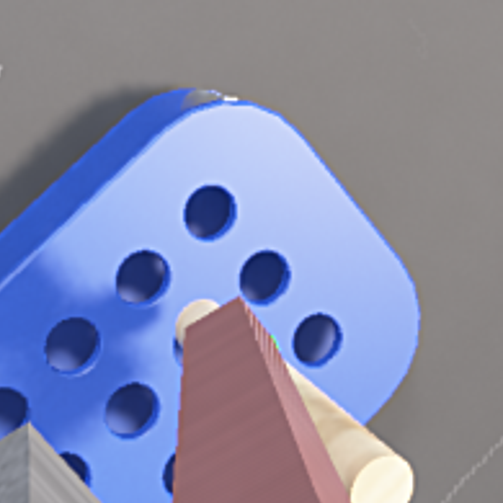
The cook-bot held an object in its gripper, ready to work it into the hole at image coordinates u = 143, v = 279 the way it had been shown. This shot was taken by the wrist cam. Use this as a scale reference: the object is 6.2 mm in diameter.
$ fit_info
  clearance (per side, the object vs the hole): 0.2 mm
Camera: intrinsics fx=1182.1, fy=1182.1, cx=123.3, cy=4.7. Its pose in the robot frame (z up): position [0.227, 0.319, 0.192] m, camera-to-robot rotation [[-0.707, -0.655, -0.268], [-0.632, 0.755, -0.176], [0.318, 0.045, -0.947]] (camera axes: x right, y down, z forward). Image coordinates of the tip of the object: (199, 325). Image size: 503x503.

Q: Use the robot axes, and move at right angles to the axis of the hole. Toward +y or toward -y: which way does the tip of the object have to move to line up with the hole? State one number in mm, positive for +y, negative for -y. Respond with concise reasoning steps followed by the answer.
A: Move to the right ≈ -3.8 mm, along [-0.75, -0.67, 0.00]
Move toward the bottom of the picture ≈ -3.5 mm, along [-0.67, 0.75, 0.00]
y: -3.8 × -0.67 + -3.5 × 0.75 = -0.1 mm
So: -0.1
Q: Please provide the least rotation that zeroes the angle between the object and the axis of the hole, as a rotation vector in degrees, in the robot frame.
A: [2, 6, 0]
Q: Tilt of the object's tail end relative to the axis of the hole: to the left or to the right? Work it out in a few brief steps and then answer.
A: Tip at (199, 325)
30 mm back along its center line: (342, 454)
If it were straight, that would be at (326, 426)
The difference has a component of 17.8 px to the right
At about 10.0 px/mm, that's 17.8 / 10.0 = 1.8 mm
Its tail end leans asin(1.8 / 30) = 3° that way, so its tip points to the left
So: Right
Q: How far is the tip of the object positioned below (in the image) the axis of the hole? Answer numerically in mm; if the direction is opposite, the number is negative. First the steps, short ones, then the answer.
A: Tip at (199, 325), hole at (143, 279)
Gap along the axis ≈ 8.4 mm
Pushed straight in, it lands at (173, 304)
Its miss has a component of 28.7 px toward the bottom of the picture
Scale that way ≈ 8.23 px/mm
Offset = 28.7 / 8.23 = 3.5 mm
So: 3.5
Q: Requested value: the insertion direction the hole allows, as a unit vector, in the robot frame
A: [0.00, 0.00, -1.00]
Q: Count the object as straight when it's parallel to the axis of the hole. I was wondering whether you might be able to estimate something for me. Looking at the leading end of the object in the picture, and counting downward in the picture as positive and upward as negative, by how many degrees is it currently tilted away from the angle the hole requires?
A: -6°
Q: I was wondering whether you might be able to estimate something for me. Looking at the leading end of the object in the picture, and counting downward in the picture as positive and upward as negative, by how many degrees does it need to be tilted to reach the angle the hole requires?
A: +6°
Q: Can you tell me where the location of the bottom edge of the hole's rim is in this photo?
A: (143, 306)
